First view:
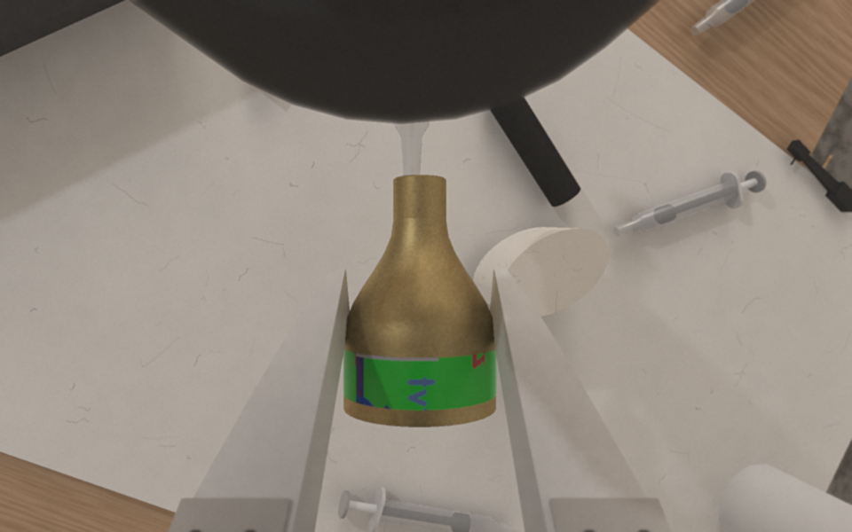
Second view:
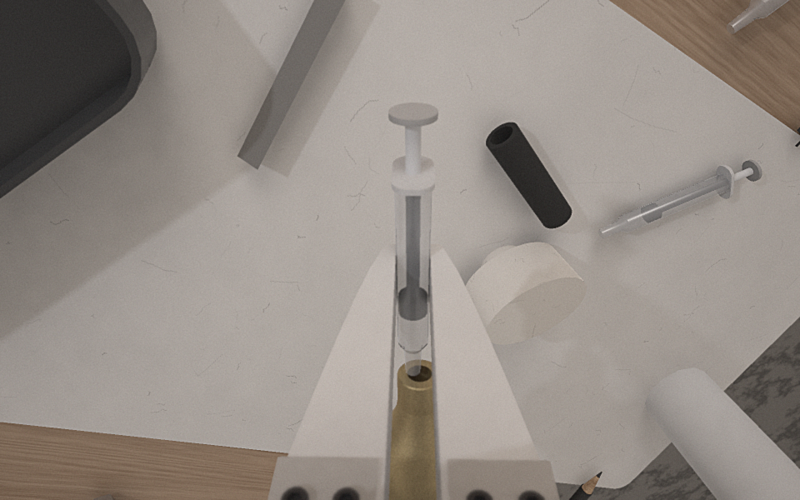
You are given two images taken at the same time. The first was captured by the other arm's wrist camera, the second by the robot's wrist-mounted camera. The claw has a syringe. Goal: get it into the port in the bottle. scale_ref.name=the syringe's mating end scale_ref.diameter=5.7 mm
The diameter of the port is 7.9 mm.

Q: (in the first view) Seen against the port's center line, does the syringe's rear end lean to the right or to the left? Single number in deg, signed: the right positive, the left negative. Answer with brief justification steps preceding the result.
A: Leading end at (411, 175)
10 mm back along its center line: (411, 137)
If it were straight, that would be at (411, 138)
The difference has a component of 0.1 px to the left
At about 3.72 px/mm, that's 0.1 / 3.72 = 0.0 mm
Its rear end leans asin(0.0 / 10) = 0° that way
So: 0
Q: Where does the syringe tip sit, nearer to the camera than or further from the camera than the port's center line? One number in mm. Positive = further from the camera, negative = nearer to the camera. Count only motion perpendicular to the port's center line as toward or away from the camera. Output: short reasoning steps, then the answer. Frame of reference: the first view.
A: The first view: leading end at (411, 175), port at (419, 178)
The second view: leading end at (412, 370), port at (419, 373)
Let g be the gap along the axis, d the offset away from the first view's camera, and s the offset to the right in the first view
s ≈ -2.2 mm
In the first view it looks 0.9 mm out along the axis: 0.99 g - 0.16 d = 0.9
In the second view it looks 0.9 mm out along the axis: 0.75 g + 0.66 d + 0.02 s = 0.9
Solving: g = 1.0 mm, d = 0.3 mm
So: +0.3
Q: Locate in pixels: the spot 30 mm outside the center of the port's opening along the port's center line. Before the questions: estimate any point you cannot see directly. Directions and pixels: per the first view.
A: (419, 67)
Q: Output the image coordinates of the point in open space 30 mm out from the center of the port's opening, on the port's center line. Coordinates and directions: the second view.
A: (420, 293)
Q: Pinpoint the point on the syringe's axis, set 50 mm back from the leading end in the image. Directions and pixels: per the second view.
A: (413, 238)
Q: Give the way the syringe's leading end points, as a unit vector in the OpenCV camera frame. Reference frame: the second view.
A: [0.02, 0.82, 0.58]
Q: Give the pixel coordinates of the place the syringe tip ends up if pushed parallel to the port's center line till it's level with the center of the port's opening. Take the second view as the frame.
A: (412, 372)
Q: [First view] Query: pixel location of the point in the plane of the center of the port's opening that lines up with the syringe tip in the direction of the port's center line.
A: (411, 179)
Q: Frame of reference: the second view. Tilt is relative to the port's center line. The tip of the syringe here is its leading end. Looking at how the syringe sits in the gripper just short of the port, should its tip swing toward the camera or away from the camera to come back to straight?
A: Its tip should swing 6° toward the camera.
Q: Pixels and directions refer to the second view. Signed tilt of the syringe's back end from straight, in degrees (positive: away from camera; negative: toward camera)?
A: -6°
